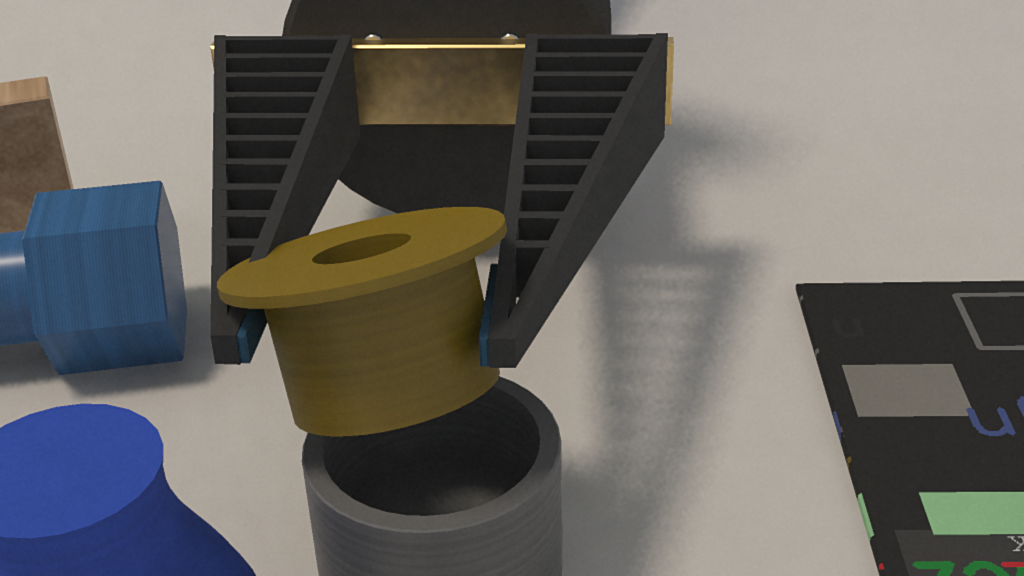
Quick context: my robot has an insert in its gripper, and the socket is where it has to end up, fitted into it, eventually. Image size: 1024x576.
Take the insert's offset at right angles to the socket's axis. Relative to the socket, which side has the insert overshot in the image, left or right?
Left
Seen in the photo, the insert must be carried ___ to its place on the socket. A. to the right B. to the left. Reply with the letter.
A
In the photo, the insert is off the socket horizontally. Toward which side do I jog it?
The right side
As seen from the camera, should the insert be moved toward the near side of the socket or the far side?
near
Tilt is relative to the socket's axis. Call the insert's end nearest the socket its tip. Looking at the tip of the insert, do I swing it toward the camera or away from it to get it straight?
Away
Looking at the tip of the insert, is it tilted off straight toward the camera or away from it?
Toward
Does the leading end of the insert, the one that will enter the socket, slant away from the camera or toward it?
toward
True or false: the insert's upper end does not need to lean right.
false
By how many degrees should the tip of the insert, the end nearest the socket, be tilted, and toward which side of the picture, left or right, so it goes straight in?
8° to the left
